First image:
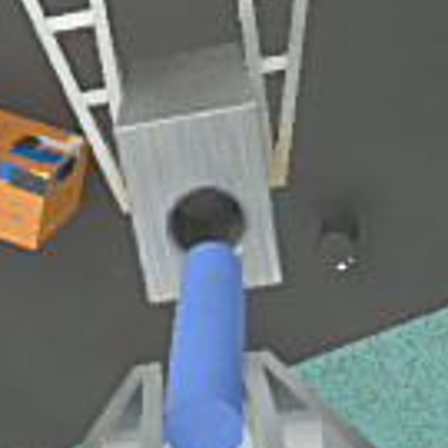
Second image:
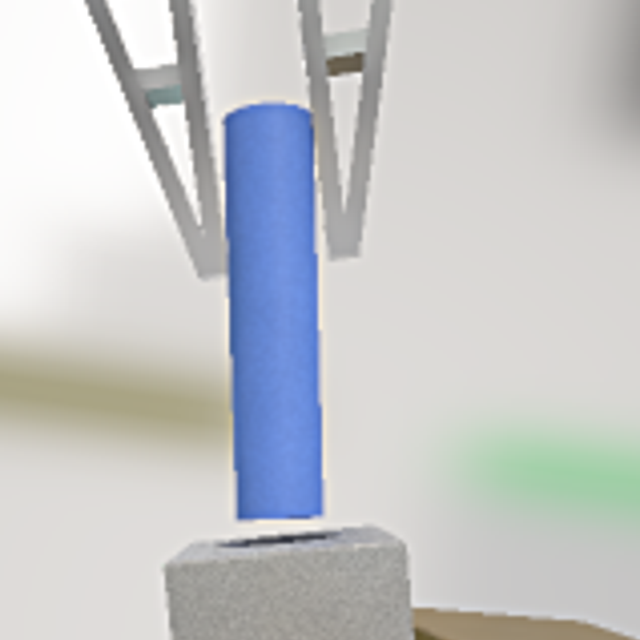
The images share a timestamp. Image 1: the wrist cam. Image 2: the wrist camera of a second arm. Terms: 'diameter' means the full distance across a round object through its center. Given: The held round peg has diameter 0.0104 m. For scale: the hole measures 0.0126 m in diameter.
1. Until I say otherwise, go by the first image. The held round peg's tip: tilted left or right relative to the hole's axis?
Right

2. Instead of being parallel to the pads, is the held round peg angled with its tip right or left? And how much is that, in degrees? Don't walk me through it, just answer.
6° right

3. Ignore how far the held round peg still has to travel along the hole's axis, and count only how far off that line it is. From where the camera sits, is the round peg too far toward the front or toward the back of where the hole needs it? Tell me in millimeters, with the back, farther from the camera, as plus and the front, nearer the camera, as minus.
+7.0 mm

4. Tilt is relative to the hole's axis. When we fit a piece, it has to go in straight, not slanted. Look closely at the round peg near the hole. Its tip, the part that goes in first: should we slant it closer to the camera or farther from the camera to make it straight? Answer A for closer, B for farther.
B

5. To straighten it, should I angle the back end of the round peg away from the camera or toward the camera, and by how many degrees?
Toward the camera, 3 degrees
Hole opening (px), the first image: (208, 227)
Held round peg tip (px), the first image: (211, 270)
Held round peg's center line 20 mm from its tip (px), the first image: (208, 329)
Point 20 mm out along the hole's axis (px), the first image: (211, 274)
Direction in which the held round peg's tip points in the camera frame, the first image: [0.09, -0.50, 0.86]
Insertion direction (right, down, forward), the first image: [0.04, -0.45, 0.89]
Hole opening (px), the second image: (277, 540)
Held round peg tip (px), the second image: (280, 519)
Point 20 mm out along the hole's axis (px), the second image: (260, 359)
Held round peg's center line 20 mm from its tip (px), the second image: (274, 347)
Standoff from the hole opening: 2.1 mm
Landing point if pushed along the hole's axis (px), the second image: (281, 536)
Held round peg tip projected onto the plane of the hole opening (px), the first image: (211, 265)

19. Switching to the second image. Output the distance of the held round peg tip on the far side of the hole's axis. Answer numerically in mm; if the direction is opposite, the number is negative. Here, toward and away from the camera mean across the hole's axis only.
7.0

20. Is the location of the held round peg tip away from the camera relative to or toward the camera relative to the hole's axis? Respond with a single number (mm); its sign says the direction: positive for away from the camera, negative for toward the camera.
7.0
